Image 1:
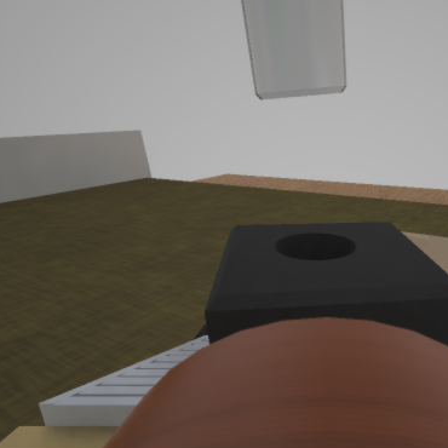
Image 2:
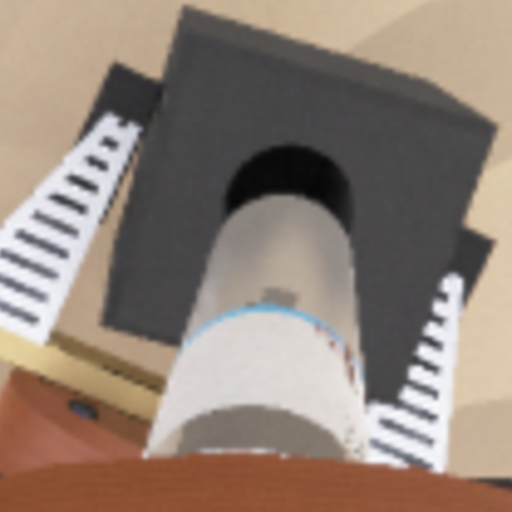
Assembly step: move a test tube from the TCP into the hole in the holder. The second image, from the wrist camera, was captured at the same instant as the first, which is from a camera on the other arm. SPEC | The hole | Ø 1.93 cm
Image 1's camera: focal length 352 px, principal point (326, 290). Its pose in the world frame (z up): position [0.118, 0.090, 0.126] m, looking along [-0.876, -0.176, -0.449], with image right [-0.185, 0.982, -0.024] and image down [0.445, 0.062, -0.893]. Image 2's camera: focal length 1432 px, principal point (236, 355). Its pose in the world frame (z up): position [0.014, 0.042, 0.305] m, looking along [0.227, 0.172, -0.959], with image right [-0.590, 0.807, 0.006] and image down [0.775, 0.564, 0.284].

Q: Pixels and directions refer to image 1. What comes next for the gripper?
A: Tilt the test tube's rear end 6° to the right and 2° away from the viewer, pivoting on its leading end. Move the test tube 3 mm to the right and 2 mm away from the viewer. Then slide it straight in.
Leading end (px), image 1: (301, 96)
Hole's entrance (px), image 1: (315, 245)
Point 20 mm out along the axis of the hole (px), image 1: (316, 154)
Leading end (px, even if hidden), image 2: (282, 261)
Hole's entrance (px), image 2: (288, 209)
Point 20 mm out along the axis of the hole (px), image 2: (300, 239)
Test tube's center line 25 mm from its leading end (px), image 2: (276, 314)
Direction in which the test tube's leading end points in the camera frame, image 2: [0.06, -0.29, 0.95]
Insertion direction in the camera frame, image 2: [-0.04, -0.30, 0.95]
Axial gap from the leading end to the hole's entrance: 31 mm
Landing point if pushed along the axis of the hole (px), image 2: (266, 212)
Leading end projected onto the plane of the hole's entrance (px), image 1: (303, 247)

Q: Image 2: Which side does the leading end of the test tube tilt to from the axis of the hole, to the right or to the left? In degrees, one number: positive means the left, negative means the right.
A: -6
